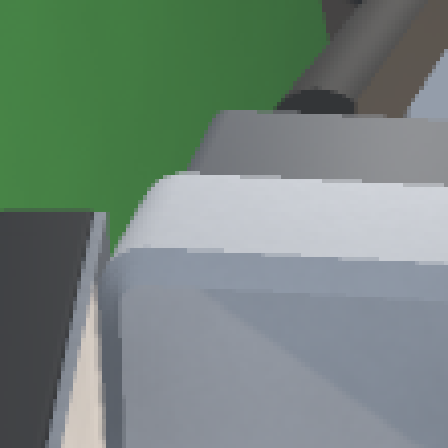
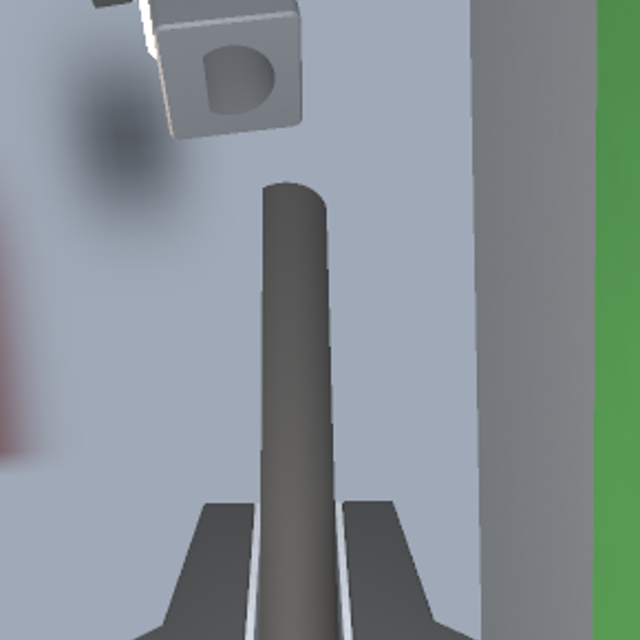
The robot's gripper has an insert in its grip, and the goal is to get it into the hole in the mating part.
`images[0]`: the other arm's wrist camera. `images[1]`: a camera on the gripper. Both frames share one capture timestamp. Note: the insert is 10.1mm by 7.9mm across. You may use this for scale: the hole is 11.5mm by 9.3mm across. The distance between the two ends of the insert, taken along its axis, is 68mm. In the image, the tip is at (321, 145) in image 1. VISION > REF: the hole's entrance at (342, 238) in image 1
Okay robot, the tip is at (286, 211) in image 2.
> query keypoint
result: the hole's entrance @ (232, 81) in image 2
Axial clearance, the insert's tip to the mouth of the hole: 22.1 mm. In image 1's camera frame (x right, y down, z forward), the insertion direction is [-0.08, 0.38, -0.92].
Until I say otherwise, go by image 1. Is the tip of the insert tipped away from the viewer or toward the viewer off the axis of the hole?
away
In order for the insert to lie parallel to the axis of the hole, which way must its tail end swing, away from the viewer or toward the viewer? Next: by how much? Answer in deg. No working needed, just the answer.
away, 4°
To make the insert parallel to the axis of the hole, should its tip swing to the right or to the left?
right
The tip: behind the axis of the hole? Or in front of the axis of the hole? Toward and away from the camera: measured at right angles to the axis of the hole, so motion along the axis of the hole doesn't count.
behind
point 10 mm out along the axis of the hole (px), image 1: (355, 189)
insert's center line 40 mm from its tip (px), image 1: (419, 9)
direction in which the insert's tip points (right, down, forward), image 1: [-0.23, 0.40, -0.89]
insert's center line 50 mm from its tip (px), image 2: (289, 578)
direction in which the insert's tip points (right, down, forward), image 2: [-0.02, -0.91, 0.42]
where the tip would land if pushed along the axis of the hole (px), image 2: (261, 83)
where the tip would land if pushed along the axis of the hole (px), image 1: (288, 246)
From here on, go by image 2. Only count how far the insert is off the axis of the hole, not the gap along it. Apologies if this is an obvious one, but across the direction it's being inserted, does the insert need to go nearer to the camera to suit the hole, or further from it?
nearer
